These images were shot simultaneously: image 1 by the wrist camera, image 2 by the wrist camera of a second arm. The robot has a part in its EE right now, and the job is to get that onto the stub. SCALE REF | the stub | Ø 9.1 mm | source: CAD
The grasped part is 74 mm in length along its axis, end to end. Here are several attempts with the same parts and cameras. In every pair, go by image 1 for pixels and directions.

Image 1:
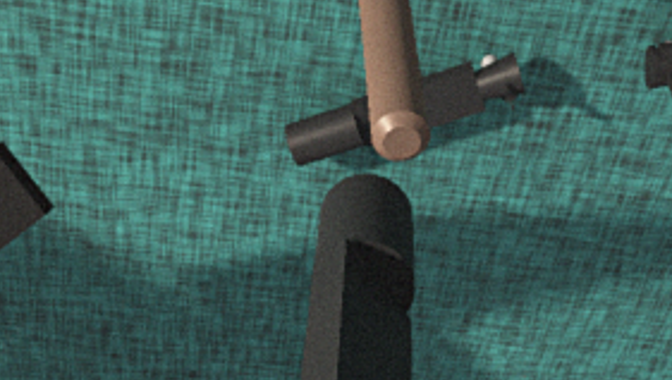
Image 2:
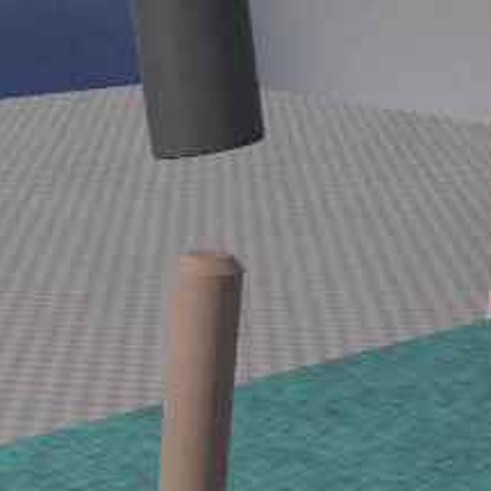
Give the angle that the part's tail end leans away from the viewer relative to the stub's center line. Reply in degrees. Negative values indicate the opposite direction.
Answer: -12.0
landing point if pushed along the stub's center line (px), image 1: (361, 159)

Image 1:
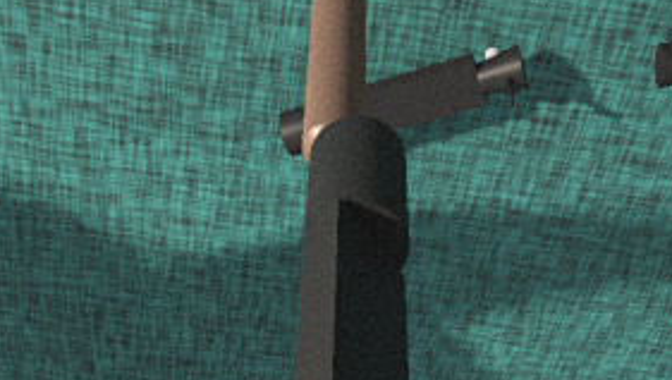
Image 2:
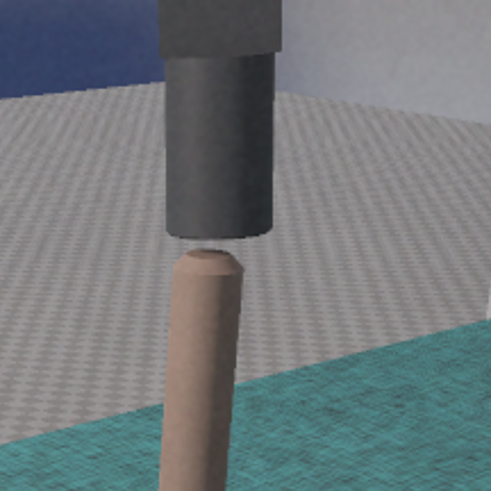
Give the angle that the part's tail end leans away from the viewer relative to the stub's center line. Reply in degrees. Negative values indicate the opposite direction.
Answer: -5.1
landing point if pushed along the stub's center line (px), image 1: (358, 148)

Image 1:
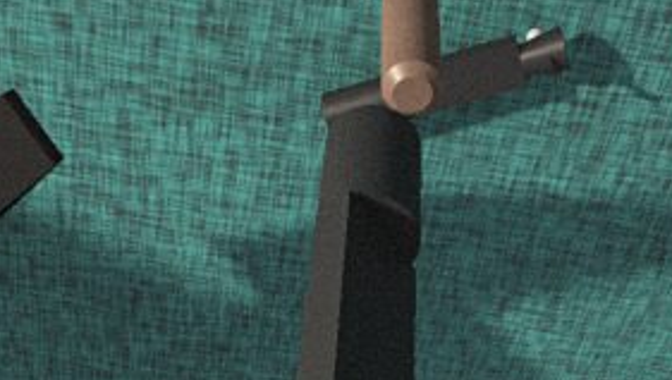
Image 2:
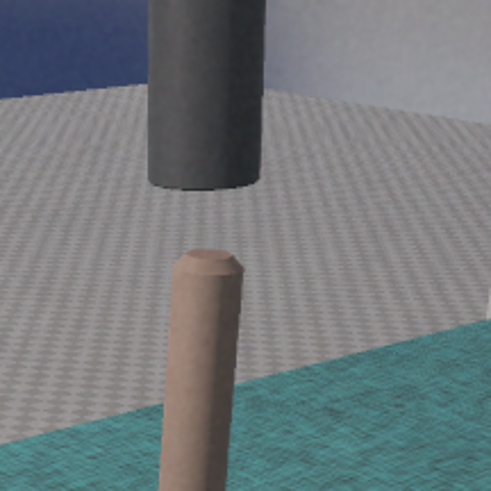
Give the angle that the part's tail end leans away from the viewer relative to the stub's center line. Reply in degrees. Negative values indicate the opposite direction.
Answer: -2.8
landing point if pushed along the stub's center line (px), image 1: (374, 107)
